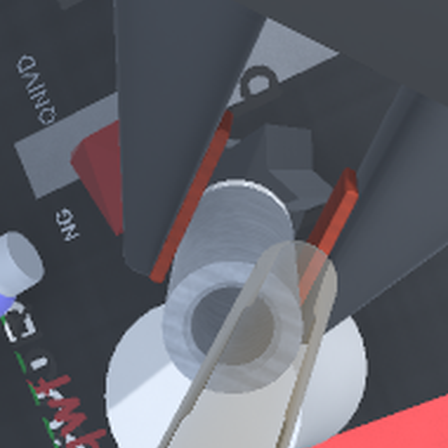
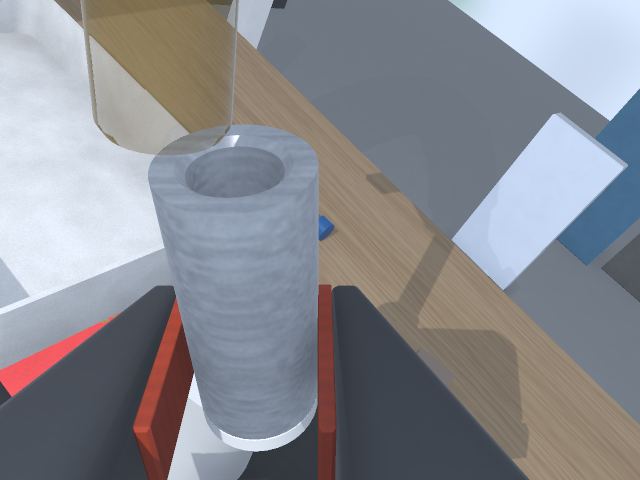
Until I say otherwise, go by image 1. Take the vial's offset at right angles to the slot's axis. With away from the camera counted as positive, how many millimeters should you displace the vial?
11 mm

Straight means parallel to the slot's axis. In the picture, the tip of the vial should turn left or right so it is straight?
left

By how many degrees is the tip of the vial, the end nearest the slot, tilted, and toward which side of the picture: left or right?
9° to the right

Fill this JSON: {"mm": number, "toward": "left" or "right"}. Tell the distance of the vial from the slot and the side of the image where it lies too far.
{"mm": 9, "toward": "right"}

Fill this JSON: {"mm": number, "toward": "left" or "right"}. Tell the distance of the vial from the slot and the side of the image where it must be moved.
{"mm": 9, "toward": "left"}
